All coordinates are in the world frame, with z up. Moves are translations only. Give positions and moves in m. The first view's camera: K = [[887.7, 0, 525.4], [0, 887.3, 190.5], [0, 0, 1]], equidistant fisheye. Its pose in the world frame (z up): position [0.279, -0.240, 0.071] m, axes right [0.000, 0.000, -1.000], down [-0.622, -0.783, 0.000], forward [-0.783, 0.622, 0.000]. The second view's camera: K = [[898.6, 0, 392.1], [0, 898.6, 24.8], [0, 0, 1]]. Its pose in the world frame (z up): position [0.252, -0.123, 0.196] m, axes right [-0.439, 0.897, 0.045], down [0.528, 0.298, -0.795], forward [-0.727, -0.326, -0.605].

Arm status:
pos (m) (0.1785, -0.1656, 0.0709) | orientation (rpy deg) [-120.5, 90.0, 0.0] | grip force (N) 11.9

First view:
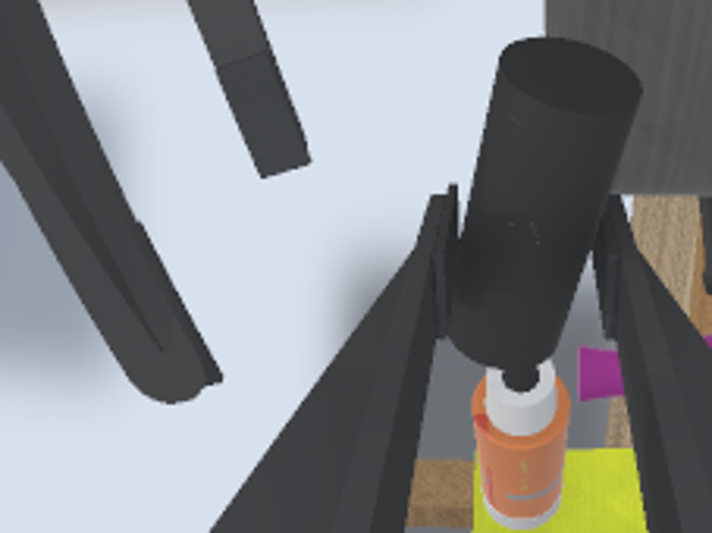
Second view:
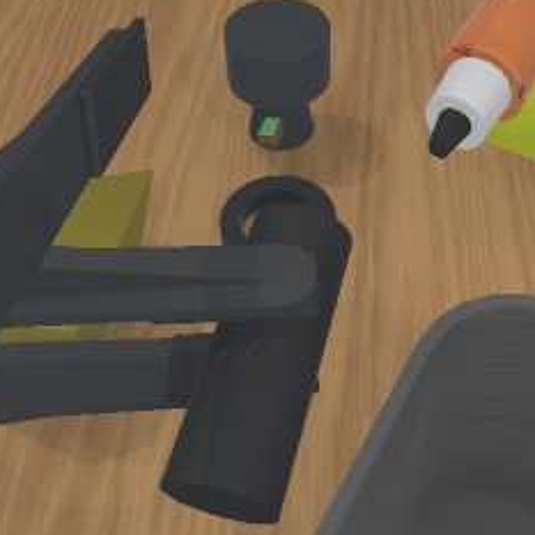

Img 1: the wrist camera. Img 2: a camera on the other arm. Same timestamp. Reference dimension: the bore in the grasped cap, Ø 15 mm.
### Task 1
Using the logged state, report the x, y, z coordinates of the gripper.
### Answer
(0.1785, -0.1656, 0.0709)
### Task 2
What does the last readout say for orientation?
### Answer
[-120.5, 90.0, 0.0]
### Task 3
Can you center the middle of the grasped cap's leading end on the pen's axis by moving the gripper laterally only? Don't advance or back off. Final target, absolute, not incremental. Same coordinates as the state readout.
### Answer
(0.1785, -0.1540, 0.0683)
